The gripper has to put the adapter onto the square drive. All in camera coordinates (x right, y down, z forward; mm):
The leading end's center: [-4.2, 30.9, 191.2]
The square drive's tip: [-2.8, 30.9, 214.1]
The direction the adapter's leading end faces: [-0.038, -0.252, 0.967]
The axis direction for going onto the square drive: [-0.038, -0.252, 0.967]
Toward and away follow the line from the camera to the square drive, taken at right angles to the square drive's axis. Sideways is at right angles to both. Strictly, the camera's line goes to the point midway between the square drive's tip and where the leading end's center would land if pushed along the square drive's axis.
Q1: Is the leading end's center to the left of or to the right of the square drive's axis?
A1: Left
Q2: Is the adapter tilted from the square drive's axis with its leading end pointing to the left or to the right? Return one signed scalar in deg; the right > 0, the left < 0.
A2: 0
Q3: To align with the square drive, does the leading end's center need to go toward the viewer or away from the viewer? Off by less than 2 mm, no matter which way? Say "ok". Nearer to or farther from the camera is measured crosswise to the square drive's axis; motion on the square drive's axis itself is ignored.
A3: Away
